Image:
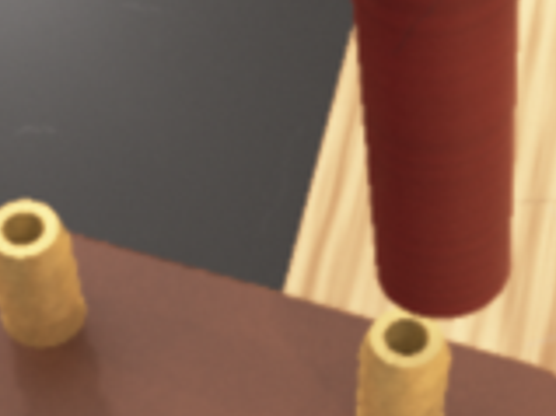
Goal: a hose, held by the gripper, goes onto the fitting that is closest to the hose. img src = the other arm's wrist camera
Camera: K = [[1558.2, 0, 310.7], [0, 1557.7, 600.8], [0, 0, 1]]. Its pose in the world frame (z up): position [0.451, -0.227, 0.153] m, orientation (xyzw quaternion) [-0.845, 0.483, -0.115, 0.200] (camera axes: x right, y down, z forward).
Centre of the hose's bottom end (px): (443, 267)
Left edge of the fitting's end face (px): (370, 333)
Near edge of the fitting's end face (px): (403, 366)

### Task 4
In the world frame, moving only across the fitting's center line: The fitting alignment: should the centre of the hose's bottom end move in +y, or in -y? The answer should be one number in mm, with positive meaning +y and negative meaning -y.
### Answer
2.2

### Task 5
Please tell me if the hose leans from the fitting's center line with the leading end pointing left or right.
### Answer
Right

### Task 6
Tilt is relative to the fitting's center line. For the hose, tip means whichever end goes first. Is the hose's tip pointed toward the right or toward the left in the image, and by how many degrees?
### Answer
Toward the right, 5.5°
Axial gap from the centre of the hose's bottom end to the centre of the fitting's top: 9.8 mm

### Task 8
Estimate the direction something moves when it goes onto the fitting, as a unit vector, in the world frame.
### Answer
[0.00, 0.00, -1.00]
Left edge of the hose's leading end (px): (376, 265)
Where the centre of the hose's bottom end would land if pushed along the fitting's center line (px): (435, 337)
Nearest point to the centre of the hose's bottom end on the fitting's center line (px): (412, 267)

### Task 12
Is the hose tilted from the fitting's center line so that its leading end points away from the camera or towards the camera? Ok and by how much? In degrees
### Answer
Towards, 0.3°
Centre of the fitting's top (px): (406, 337)

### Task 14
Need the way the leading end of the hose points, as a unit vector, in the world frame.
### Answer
[0.03, -0.09, -1.00]
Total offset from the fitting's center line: 2.6 mm
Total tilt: 5.5°
